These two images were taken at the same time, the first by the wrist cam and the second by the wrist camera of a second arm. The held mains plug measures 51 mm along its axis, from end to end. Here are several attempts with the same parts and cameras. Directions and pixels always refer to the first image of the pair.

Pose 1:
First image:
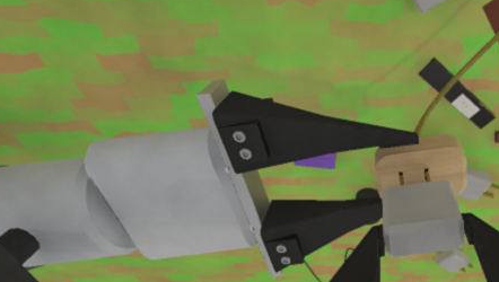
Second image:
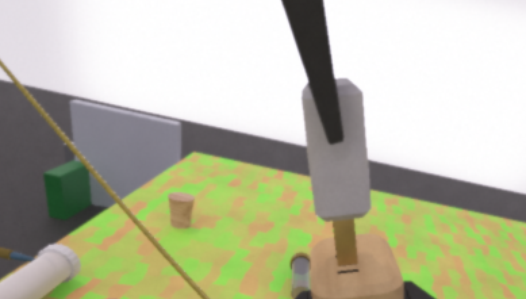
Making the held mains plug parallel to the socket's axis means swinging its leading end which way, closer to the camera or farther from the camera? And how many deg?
closer, 0.1 degrees

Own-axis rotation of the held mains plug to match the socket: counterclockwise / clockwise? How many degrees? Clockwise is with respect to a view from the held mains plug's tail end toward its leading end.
0.0 degrees

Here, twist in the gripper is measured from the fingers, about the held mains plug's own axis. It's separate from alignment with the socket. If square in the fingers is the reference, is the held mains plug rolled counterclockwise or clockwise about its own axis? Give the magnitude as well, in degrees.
0.0 degrees

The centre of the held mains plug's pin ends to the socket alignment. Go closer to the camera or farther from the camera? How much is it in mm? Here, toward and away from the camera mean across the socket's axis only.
closer, 0.1 mm

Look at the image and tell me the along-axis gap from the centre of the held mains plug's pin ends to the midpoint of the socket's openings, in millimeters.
2.2 mm

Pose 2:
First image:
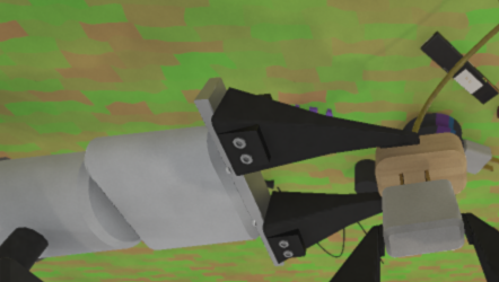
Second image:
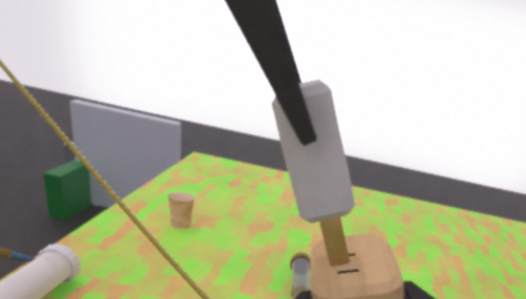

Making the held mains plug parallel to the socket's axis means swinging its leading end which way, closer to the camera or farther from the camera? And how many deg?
closer, 6.4 degrees

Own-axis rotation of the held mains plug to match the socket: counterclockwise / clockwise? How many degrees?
clockwise, 0.4 degrees

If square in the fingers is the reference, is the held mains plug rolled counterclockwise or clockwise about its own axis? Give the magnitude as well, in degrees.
0.0 degrees

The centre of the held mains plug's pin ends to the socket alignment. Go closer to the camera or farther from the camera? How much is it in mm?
farther, 2.2 mm

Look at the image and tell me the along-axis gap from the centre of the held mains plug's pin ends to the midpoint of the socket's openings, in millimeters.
2.5 mm

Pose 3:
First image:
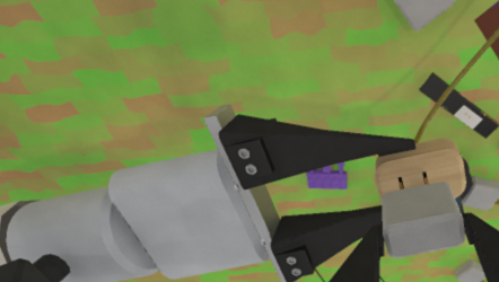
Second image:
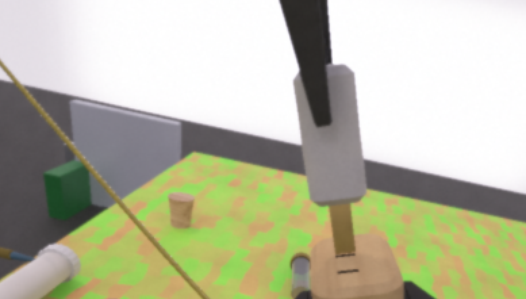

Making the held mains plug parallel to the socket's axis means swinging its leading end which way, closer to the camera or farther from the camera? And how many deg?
closer, 1.5 degrees

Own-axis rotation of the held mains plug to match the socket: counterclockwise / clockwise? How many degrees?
counterclockwise, 1.7 degrees

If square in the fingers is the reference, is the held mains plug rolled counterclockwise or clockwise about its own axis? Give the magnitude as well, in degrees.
counterclockwise, 3.2 degrees

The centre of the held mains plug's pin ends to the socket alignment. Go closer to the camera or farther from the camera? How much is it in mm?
0.0 mm

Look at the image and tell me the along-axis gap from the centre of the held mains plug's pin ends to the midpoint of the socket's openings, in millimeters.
6.1 mm

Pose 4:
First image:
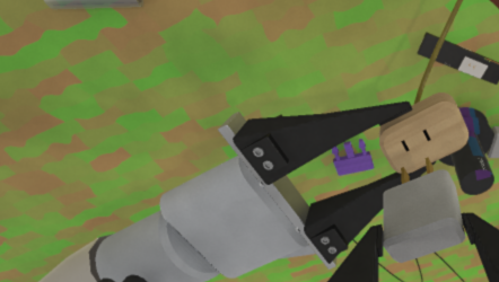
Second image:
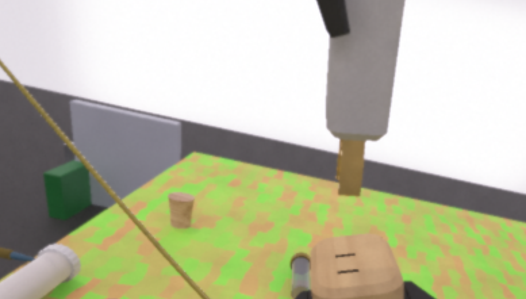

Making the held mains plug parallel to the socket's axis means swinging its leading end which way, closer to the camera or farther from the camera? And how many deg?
farther, 10.9 degrees

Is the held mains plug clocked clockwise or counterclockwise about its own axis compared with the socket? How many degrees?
clockwise, 1.3 degrees

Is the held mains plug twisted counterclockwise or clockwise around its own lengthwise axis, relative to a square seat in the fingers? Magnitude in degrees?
counterclockwise, 18.8 degrees

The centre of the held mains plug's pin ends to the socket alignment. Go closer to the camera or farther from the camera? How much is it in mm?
closer, 3.0 mm

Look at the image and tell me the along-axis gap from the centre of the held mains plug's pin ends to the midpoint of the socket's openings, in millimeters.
25.1 mm

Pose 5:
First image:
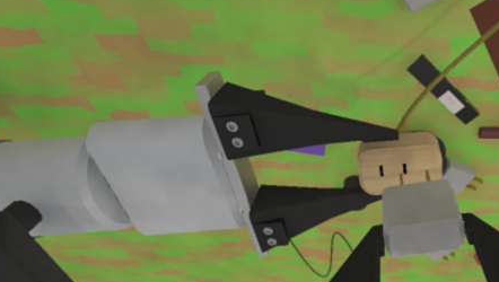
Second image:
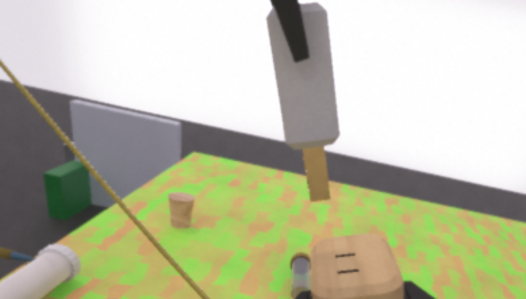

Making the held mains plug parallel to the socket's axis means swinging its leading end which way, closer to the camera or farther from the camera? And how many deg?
closer, 0.8 degrees

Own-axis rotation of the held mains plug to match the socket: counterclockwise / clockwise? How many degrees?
clockwise, 2.7 degrees

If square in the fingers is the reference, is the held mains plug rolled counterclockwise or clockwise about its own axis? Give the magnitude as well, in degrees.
0.0 degrees

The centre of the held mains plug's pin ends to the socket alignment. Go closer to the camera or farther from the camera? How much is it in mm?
farther, 6.3 mm

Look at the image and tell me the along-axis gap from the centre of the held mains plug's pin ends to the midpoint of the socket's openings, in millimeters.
20.1 mm
